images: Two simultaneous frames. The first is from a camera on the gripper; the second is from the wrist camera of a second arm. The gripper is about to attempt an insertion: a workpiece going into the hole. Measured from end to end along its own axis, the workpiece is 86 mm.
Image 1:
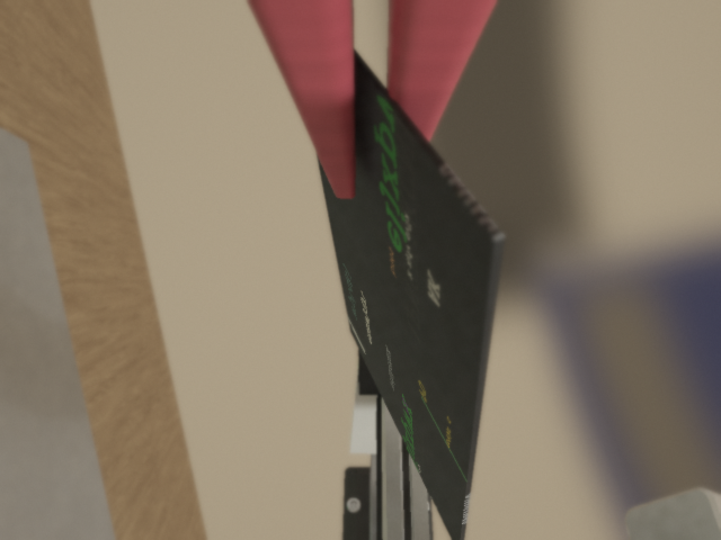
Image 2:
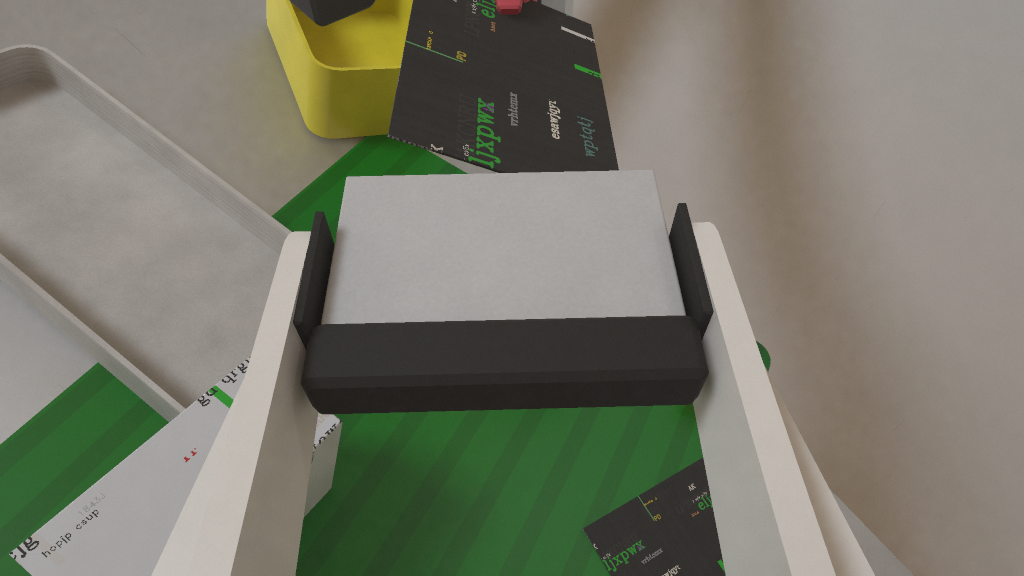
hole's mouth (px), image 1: (405, 449)
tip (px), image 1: (399, 428)
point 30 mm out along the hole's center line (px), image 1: (413, 382)
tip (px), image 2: (513, 176)
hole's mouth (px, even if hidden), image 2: (500, 188)
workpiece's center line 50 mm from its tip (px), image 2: (510, 54)
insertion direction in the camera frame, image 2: [0.03, 0.80, -0.60]
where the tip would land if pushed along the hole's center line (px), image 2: (514, 193)
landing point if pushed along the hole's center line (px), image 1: (398, 437)

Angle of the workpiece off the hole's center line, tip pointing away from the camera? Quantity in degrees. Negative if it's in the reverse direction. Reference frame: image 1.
0

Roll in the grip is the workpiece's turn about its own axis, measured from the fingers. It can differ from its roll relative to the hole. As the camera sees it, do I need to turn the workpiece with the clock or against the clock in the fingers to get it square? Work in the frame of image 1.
with

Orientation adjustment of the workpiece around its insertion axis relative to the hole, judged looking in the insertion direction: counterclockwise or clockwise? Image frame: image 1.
clockwise

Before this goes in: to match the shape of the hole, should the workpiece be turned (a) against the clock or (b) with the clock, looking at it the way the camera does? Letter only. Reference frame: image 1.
b

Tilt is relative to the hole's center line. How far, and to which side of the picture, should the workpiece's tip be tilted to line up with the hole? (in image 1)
5° to the left

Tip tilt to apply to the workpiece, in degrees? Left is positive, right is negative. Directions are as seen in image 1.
+5°

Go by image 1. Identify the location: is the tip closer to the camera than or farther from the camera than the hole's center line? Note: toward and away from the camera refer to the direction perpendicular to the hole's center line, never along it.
farther

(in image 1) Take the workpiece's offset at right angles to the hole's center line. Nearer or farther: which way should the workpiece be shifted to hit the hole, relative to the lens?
Nearer

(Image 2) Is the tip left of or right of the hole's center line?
right

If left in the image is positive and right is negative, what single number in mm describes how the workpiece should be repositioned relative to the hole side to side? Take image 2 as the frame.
+2.7 mm

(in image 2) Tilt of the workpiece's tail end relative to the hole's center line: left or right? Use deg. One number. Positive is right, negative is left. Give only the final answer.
1
